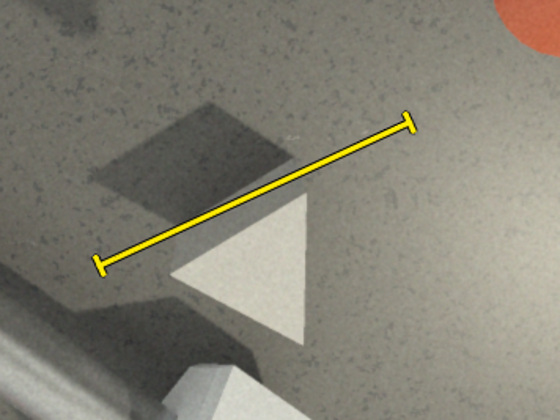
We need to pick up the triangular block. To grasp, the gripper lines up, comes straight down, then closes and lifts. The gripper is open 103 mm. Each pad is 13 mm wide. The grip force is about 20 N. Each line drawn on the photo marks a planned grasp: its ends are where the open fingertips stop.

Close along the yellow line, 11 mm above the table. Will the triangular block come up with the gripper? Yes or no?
Yes
